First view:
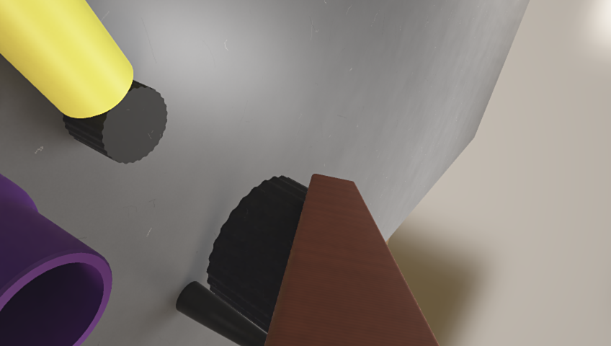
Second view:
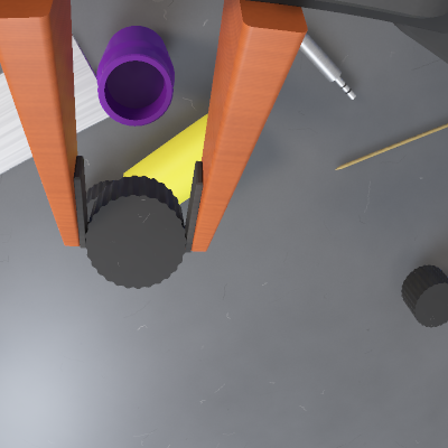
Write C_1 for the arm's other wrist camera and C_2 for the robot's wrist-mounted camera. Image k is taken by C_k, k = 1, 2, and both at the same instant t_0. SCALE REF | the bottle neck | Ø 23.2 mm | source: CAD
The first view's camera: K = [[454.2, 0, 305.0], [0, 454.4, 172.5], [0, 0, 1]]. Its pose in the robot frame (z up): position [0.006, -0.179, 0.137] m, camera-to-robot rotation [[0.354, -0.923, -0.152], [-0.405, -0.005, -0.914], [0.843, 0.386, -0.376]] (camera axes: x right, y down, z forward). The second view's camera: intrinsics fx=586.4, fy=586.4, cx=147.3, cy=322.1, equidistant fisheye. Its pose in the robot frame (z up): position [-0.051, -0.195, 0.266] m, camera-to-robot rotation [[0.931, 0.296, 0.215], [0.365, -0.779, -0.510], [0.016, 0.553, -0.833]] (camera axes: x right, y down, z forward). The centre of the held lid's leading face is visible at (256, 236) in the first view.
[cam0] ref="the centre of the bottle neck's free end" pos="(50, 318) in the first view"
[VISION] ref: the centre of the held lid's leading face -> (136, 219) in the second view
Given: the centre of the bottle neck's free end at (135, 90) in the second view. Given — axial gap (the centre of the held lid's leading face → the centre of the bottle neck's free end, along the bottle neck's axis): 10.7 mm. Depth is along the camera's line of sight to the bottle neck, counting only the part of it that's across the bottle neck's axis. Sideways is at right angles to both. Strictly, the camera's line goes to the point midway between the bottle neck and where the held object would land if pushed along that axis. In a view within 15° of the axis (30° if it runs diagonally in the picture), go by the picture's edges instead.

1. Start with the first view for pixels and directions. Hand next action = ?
Tilt the held lid's tail end 3° toward the top of the picture, pivoting on its leading end. Shift the held lid 30 mm toward the bottom of the picture and 24 mm to the near side. Then guide it straight on.
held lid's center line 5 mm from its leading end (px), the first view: (274, 248)
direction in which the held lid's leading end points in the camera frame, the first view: [-0.80, -0.42, 0.42]
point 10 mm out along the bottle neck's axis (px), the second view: (135, 97)
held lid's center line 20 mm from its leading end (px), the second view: (135, 243)
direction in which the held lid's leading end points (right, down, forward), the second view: [0.00, -0.50, 0.87]
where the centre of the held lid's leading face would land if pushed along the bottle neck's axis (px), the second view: (136, 206)
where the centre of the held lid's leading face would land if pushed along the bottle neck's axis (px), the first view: (217, 215)
